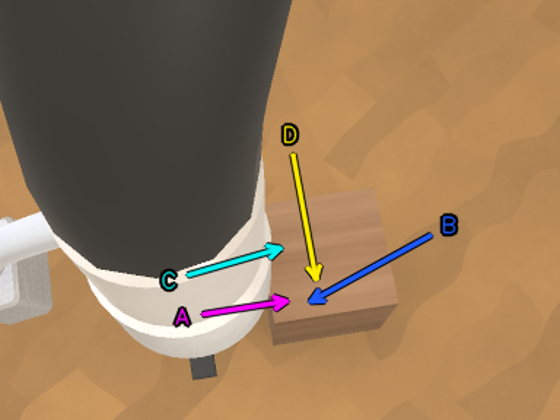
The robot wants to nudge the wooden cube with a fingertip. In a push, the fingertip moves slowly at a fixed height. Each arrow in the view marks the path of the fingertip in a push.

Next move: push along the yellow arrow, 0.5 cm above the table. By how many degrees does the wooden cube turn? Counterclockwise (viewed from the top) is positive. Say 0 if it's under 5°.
0
